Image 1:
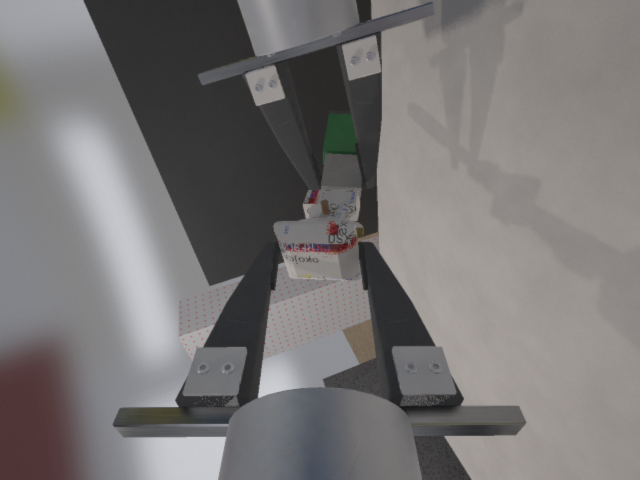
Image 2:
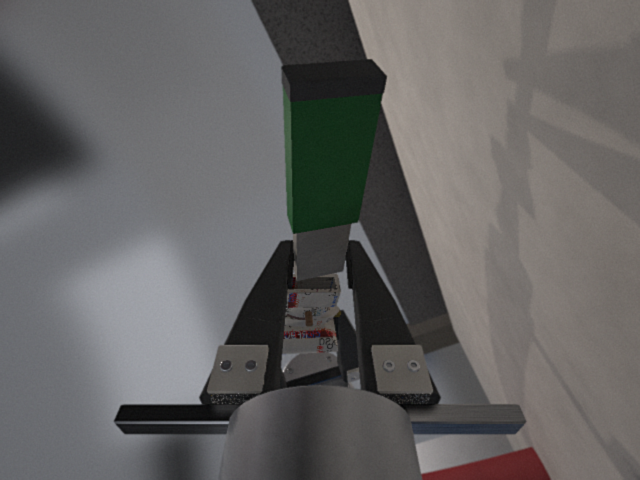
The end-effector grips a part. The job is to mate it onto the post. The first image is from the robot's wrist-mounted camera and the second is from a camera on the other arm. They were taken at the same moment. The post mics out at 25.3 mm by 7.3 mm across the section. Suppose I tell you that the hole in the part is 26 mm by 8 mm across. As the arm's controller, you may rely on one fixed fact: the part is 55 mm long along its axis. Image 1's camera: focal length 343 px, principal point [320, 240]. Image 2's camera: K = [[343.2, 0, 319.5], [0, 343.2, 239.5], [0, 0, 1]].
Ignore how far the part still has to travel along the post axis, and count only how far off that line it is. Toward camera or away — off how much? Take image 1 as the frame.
1.1 mm toward the camera.

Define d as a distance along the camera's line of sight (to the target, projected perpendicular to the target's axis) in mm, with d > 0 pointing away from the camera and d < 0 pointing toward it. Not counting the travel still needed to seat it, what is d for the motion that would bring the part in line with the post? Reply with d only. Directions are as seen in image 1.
1.1

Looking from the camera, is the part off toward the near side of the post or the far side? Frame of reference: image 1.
Near side

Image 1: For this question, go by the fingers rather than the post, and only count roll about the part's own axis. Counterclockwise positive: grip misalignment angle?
+9.4°

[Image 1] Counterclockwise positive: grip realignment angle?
-9.4°

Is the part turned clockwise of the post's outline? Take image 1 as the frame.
No.

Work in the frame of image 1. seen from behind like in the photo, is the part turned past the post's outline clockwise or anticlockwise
anticlockwise

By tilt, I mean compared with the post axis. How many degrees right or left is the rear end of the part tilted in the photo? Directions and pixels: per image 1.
5.8° left.

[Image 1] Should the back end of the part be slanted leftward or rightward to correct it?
It should be slanted rightward.

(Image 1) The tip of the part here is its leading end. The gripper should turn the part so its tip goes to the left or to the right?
So the tip goes to the left.

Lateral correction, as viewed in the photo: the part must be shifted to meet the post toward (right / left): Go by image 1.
Right

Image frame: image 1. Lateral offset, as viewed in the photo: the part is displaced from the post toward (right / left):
Left
